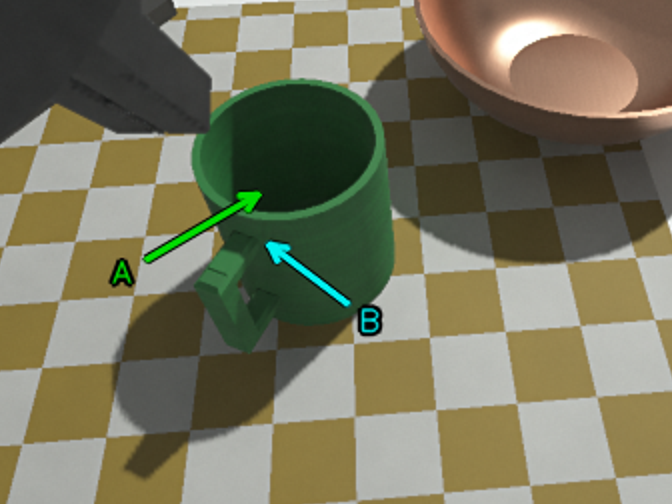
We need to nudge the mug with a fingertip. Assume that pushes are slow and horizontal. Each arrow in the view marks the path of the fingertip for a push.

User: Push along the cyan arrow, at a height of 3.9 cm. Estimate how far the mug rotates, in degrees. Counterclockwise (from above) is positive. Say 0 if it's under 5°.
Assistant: -32
